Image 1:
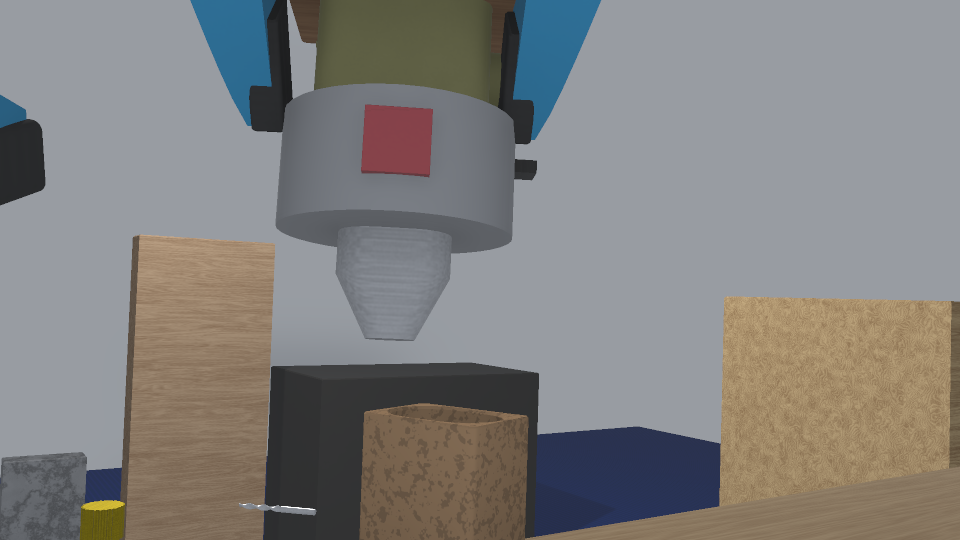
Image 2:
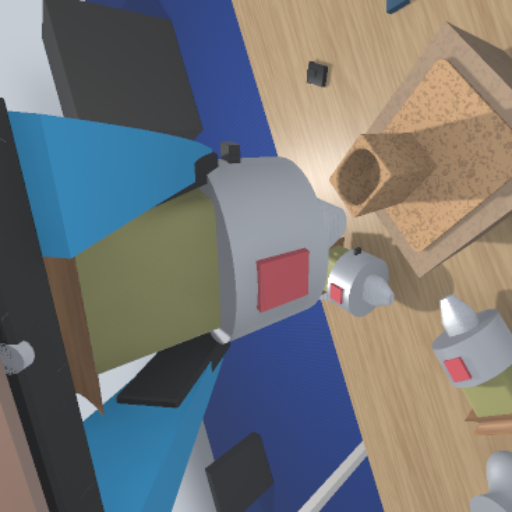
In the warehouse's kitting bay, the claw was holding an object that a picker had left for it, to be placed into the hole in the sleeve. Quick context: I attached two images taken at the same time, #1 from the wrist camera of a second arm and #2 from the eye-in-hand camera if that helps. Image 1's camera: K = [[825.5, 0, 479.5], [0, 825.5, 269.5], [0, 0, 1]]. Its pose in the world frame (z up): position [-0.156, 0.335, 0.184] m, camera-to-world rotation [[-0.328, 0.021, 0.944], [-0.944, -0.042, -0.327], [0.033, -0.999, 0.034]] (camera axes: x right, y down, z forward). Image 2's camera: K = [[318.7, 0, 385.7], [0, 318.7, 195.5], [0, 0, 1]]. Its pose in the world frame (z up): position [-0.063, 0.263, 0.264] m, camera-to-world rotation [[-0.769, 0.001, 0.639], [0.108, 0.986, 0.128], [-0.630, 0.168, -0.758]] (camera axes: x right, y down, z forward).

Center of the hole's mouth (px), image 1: (446, 413)
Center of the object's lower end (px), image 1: (389, 339)
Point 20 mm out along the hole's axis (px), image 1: (449, 335)
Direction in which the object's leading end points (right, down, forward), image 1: [-0.04, 0.99, -0.14]
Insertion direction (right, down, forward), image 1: [-0.03, 1.00, -0.03]
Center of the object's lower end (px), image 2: (340, 221)
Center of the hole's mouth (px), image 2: (357, 177)
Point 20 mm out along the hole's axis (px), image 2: (325, 183)
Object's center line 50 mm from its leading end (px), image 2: (216, 249)
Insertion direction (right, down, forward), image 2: [0.63, -0.17, 0.76]
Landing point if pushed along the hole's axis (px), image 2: (369, 212)
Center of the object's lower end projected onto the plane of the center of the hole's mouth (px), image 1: (386, 418)

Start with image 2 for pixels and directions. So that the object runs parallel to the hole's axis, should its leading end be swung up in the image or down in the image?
Up

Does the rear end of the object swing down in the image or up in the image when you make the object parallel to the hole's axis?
Down

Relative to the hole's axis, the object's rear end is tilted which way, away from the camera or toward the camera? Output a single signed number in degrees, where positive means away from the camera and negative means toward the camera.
5

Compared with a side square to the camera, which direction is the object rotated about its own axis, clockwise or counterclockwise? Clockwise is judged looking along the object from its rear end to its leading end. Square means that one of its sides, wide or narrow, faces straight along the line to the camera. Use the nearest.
Clockwise

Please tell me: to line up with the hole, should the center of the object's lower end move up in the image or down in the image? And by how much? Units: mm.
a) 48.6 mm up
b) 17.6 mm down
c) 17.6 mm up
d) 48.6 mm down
c

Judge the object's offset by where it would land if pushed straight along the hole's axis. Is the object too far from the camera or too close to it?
Too close to the camera, by 2.8 mm.

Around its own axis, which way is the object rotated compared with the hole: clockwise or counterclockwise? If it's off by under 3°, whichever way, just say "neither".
Counterclockwise

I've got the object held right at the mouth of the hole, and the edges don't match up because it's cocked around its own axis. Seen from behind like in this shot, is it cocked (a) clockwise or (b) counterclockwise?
b

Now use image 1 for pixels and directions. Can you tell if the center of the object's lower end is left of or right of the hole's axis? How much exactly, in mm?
Left, 14.8 mm

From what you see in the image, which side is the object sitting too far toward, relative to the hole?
The left
